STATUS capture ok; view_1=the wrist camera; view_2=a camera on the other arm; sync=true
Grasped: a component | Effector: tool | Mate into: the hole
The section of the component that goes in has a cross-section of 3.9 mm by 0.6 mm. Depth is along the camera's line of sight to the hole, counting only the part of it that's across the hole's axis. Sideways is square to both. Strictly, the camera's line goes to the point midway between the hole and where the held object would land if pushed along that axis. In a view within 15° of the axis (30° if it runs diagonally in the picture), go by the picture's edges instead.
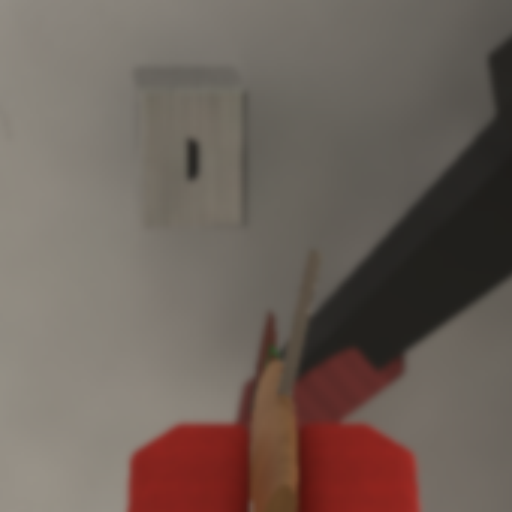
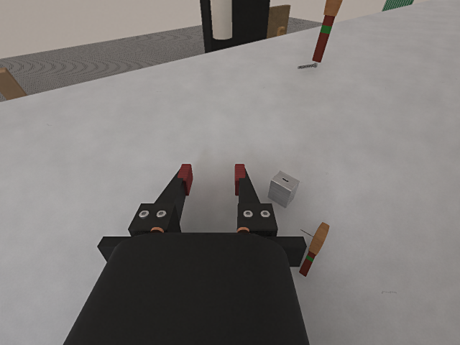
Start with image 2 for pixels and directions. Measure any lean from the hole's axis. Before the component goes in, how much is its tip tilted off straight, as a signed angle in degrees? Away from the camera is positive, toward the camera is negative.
-4°

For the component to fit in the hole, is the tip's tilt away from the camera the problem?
No

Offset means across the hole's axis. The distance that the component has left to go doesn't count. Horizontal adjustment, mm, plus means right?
0.7 mm

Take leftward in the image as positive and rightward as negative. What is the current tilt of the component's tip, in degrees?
2°

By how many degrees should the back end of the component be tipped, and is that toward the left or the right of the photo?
2°, toward the left.

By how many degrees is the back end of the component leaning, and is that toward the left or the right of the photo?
2°, toward the right.

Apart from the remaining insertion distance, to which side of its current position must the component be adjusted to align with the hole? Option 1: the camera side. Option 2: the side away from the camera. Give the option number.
2

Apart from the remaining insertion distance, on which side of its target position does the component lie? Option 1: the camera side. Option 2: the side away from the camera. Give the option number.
1
